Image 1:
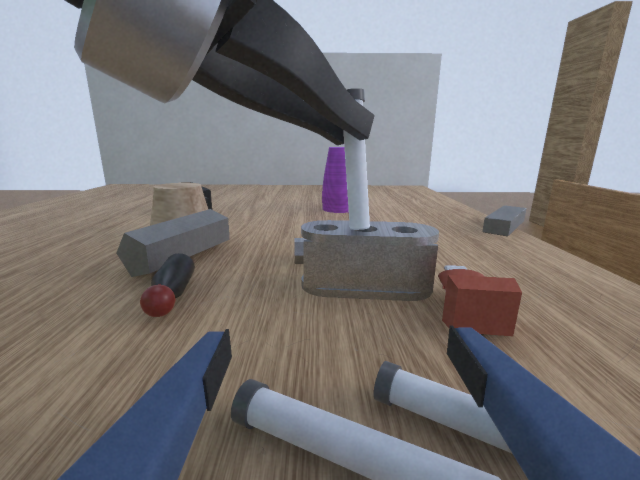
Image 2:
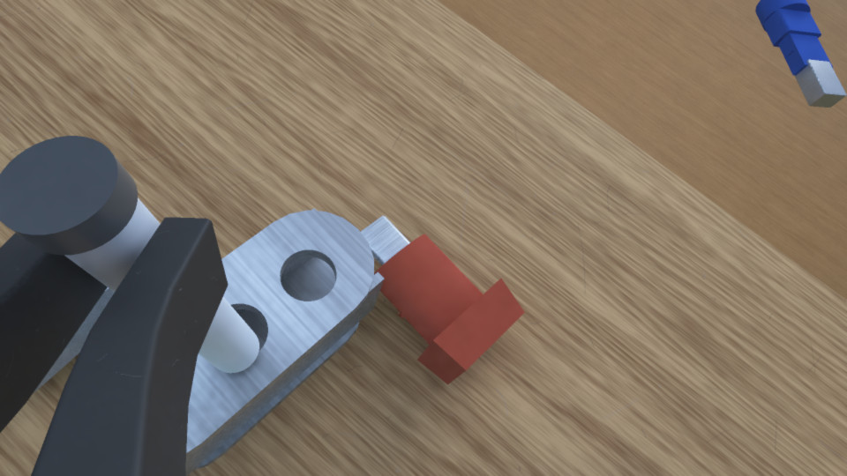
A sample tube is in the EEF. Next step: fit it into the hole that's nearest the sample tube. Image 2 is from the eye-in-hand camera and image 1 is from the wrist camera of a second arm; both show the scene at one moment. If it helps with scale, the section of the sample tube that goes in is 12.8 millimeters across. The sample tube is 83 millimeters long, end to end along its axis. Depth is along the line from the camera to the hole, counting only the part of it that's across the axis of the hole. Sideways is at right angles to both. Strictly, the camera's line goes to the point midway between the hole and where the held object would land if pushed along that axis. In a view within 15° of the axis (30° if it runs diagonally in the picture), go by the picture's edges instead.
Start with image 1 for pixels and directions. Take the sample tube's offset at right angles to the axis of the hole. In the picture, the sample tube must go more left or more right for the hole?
More right

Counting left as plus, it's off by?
3.1 mm

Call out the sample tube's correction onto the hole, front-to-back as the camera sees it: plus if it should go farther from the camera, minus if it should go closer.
+4.3 mm

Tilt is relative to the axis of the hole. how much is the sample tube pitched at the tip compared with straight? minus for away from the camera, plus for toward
+7°

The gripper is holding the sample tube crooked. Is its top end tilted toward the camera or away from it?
away

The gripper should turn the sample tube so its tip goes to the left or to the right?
So the tip goes to the left.
